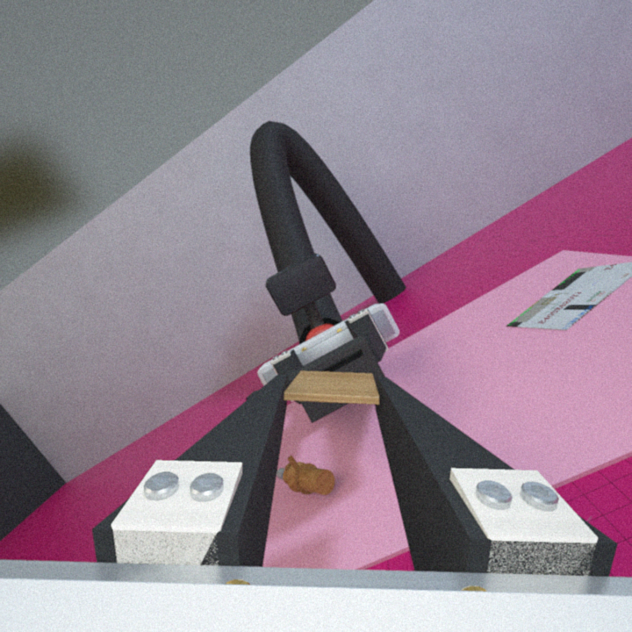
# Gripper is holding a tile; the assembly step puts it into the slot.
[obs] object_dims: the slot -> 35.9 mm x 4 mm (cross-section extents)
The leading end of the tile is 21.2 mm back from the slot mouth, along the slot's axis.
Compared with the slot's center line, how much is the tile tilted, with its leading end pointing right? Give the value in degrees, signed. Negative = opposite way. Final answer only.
6
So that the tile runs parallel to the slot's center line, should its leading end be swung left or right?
Left
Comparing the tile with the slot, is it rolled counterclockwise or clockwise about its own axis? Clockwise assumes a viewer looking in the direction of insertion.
Clockwise
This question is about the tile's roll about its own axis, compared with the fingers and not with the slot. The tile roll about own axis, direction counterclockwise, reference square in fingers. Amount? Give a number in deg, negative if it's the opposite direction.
0
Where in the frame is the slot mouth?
(333, 367)
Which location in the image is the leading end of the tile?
(336, 374)
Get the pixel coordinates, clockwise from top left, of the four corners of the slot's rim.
(302, 379), (360, 348), (364, 355), (306, 386)
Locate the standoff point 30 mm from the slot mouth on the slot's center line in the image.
(337, 378)
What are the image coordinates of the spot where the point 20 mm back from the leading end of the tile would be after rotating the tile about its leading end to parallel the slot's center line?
(338, 383)
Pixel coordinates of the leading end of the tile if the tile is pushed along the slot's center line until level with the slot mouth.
(333, 367)
